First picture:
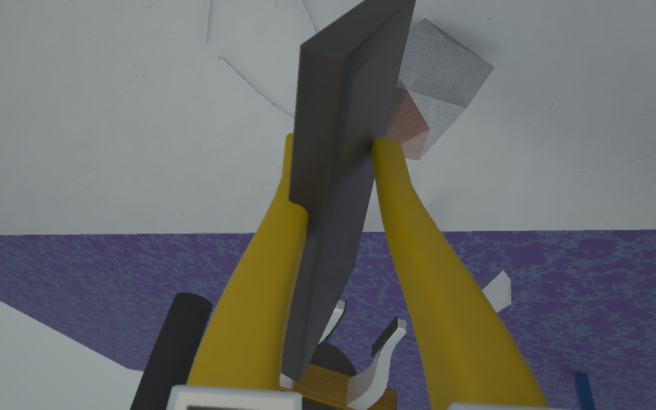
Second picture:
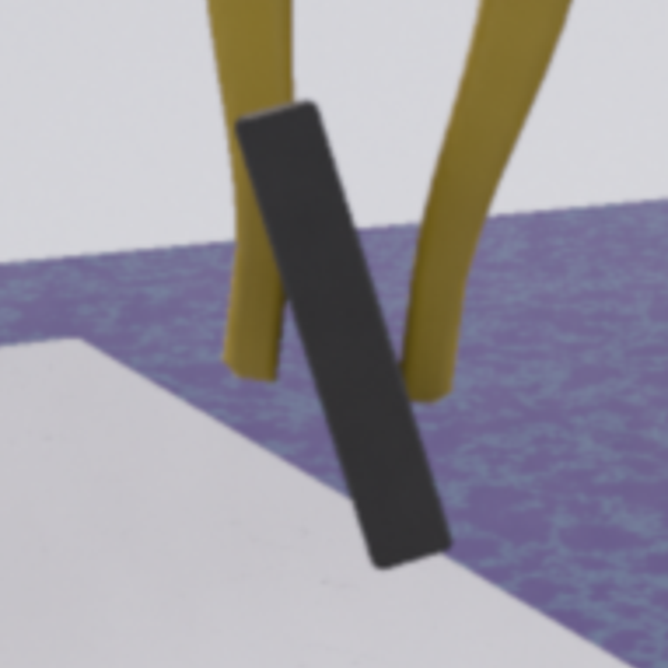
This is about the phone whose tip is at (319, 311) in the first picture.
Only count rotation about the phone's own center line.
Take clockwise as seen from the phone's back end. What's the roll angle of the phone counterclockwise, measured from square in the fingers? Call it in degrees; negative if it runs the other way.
-24.4
